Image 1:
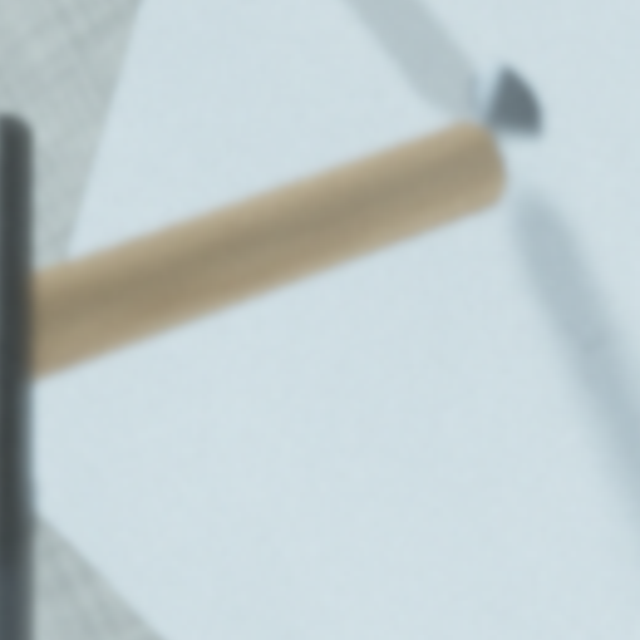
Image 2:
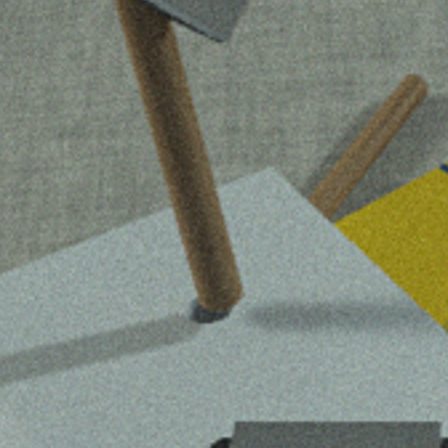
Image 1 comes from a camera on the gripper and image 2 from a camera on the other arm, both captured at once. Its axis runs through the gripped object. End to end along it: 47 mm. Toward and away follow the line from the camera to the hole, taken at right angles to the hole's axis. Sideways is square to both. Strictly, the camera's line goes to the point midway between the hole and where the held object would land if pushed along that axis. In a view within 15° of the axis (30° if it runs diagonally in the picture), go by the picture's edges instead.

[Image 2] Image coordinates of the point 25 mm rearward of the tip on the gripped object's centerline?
(152, 46)
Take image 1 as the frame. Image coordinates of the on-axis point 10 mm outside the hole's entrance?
(348, 191)
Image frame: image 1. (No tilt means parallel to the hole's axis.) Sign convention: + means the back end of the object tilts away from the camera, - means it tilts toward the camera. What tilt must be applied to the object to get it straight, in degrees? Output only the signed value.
+5
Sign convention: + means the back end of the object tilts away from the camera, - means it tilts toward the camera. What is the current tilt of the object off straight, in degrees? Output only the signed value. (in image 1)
-5
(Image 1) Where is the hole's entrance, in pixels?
(506, 108)
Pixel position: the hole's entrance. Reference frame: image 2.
(208, 308)
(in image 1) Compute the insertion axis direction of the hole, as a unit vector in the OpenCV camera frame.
[0.73, -0.28, 0.62]
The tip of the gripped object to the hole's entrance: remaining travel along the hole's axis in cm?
0.17 cm
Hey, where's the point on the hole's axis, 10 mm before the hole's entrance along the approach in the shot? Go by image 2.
(192, 216)
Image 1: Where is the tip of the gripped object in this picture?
(478, 163)
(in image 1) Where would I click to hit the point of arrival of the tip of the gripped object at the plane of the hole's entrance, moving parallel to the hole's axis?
(504, 149)
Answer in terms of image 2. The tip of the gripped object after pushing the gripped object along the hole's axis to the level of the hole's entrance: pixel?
(225, 316)
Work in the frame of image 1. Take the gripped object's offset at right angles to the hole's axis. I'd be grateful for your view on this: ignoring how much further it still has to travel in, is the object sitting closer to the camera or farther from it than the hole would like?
farther
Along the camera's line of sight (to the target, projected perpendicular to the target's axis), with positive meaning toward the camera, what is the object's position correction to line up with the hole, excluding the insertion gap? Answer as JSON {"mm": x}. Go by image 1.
{"mm": 1.3}
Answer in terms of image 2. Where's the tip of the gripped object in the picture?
(222, 301)
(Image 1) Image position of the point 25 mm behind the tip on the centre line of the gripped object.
(53, 320)
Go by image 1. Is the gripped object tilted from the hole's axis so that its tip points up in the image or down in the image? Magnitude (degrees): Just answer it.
down, 5 deg
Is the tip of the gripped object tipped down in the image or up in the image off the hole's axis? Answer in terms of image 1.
down
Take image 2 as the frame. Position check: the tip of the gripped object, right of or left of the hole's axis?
right
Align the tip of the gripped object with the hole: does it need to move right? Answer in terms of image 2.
no
